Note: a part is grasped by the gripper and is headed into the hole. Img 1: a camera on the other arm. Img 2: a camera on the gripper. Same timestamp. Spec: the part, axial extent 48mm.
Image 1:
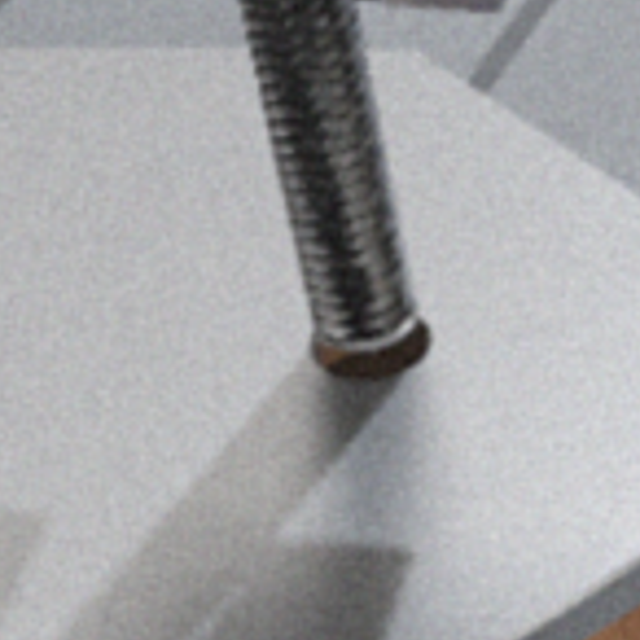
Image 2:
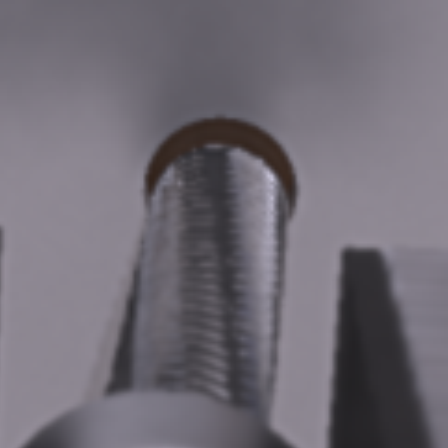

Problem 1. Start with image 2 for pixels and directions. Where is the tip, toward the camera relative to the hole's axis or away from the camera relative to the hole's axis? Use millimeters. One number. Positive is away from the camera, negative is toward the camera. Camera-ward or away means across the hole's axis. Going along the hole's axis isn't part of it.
+0.2
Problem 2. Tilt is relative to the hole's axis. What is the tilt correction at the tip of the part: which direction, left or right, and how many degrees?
Left, 5°
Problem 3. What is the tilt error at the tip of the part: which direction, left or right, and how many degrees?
Right, 5°
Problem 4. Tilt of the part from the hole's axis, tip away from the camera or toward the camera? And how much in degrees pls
away, 1°
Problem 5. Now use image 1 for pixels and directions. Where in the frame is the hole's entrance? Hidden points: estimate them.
(370, 342)
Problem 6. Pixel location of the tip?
(366, 319)
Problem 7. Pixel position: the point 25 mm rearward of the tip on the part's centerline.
(302, 26)
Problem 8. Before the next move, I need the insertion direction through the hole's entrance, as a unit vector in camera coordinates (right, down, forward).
[0.01, 0.78, 0.63]
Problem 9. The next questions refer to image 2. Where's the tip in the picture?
(219, 208)
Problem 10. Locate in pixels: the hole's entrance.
(220, 190)
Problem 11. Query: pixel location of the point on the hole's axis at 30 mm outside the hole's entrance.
(238, 416)
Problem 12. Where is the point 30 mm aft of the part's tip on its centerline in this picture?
(183, 436)
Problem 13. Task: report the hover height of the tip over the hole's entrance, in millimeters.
2.2 mm
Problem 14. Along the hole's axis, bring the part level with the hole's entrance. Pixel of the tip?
(218, 194)
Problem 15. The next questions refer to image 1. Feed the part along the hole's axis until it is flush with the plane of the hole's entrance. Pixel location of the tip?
(369, 344)
